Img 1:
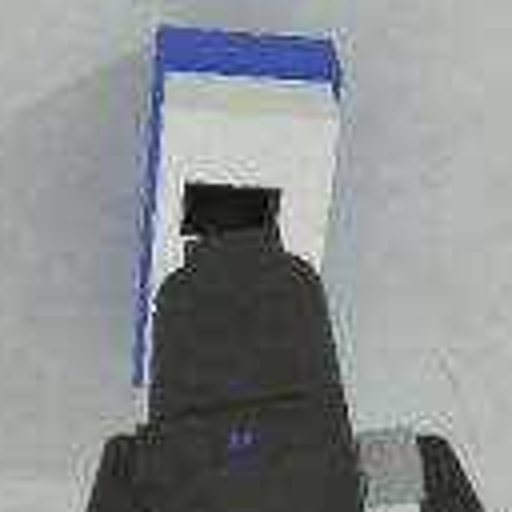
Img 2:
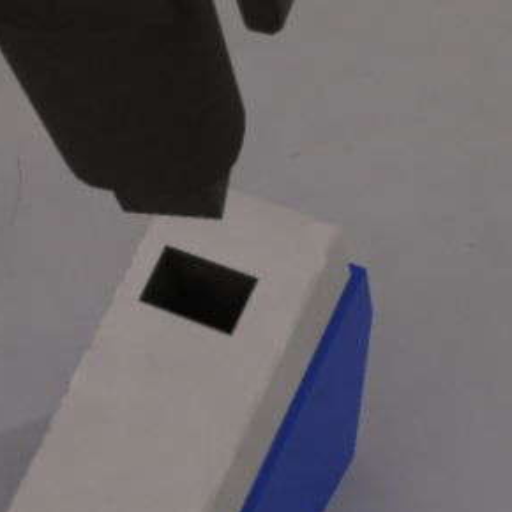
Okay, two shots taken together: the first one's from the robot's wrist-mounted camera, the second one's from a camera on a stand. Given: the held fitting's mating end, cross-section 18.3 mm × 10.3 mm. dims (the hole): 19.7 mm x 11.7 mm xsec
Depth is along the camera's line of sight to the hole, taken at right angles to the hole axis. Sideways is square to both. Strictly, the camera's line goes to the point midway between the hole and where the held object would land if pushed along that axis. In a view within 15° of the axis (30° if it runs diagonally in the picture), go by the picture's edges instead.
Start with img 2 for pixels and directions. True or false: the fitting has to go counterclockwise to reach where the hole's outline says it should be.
False.
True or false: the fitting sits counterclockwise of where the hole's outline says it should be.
True.
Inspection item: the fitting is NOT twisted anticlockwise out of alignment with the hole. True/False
False
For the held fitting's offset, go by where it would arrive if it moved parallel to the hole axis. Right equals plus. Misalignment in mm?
4.2 mm
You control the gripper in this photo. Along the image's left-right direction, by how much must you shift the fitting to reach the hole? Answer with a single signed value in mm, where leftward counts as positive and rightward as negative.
+4.2 mm
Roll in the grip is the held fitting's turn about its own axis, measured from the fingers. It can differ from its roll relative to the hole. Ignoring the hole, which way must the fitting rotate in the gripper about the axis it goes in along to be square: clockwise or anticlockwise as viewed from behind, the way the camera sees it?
clockwise
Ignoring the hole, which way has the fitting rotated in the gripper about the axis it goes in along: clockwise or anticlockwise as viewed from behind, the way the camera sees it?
anticlockwise
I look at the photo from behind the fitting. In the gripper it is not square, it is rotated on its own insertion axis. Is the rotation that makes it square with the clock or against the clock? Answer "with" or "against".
with
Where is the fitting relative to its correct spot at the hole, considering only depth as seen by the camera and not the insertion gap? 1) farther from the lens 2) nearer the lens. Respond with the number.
1
